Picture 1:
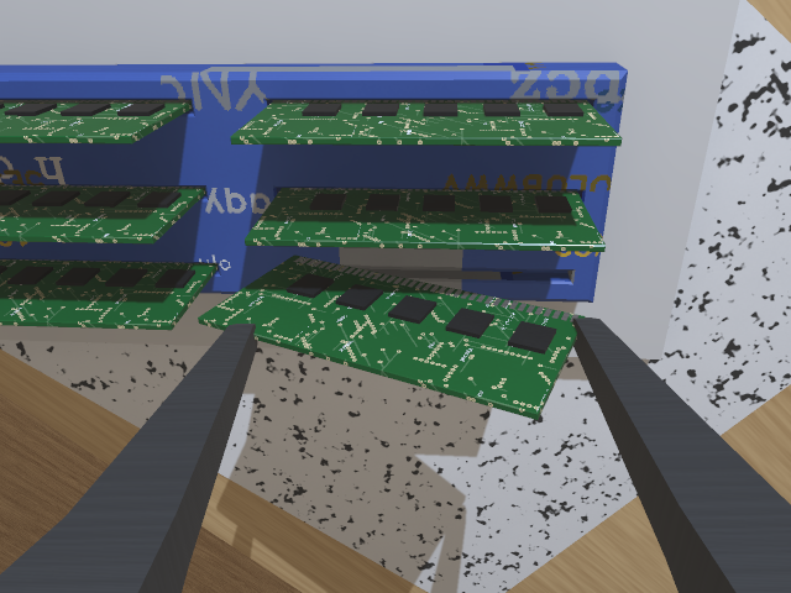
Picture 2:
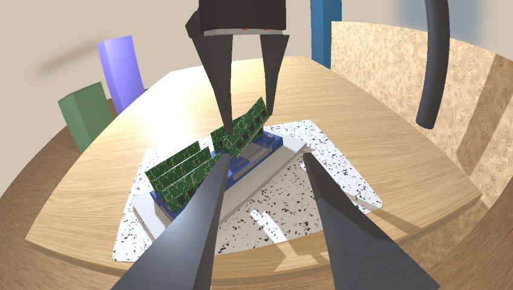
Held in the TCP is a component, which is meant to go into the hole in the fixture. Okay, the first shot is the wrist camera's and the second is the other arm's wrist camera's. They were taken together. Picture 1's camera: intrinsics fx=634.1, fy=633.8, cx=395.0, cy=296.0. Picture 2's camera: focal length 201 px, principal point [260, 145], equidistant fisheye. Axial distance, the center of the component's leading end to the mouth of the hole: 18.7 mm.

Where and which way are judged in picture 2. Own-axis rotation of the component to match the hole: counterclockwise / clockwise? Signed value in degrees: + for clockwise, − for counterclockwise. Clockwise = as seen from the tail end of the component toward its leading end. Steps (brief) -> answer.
Across its leading end, its midline runs from [236, 158] to [268, 117]
Matched to the hole, that would run from [236, 158] to [268, 117]
So it's rolled about 0°
Answer: 0

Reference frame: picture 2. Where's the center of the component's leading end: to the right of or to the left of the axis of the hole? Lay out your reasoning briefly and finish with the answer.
Leading end at [253, 137], hole at [257, 150]
Gap along the axis ≈ 18.7 mm
Pushed straight in, it lands at [254, 148]
Its miss has a component of 2.9 px left
Scale that way ≈ 0.72 px/mm
Offset = 2.9 / 0.72 = 4.0 mm
Answer: left

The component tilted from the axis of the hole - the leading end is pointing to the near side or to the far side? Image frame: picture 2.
far side

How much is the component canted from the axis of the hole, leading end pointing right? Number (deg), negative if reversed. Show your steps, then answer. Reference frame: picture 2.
Leading end at [253, 137]
30 mm back along its center line: [245, 122]
If it were straight, that would be at [251, 117]
The difference has a component of 6.4 px left
At about 0.79 px/mm, that's 6.4 / 0.79 = 8.1 mm
Its tail end leans asin(8.1 / 30) = 16° that way, so its leading end points right
Answer: 16

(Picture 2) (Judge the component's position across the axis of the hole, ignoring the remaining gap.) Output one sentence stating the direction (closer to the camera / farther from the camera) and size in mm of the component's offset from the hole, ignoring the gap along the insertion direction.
The component is 4.7 mm farther from the camera.

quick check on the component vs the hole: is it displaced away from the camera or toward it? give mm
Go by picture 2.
away from the camera, 4.7 mm

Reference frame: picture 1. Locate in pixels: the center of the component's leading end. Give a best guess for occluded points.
[425, 285]

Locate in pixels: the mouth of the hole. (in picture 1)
[425, 274]

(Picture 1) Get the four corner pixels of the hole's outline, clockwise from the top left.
[284, 265], [572, 271], [570, 282], [285, 276]

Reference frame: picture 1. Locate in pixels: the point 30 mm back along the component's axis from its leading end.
[367, 342]

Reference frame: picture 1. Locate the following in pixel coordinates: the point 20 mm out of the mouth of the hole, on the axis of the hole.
[422, 308]

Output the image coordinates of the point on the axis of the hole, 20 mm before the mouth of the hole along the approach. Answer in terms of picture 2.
[256, 137]

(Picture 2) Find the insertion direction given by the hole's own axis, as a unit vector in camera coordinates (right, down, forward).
[0.07, 0.83, 0.56]

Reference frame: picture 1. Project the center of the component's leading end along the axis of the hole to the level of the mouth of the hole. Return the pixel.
[428, 254]
